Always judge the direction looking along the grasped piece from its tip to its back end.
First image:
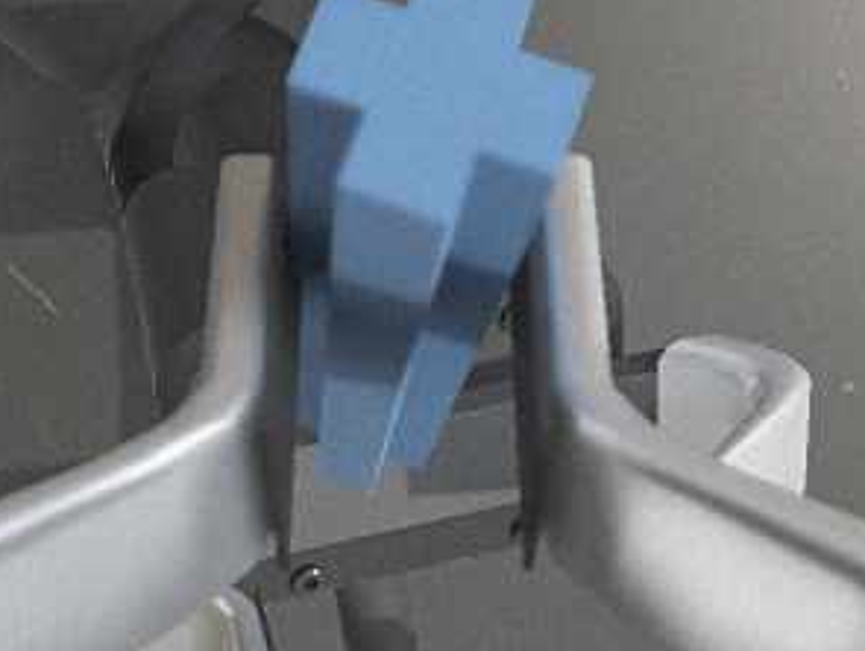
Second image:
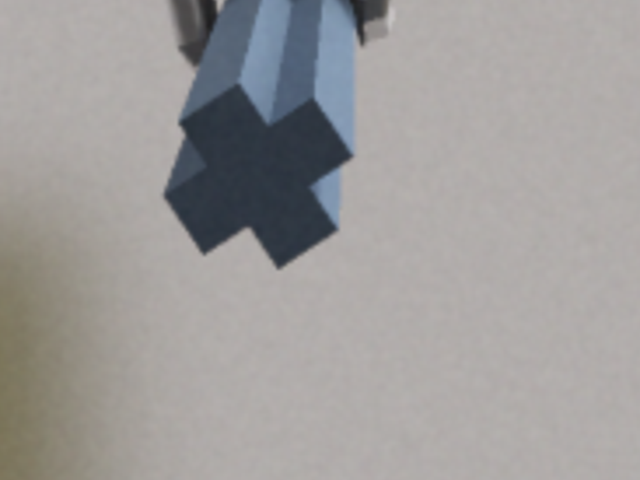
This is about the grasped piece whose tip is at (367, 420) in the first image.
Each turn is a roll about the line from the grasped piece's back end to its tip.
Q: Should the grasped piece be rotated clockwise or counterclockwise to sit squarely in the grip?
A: clockwise
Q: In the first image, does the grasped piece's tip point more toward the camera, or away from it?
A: away
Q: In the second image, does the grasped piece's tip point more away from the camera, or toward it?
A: toward
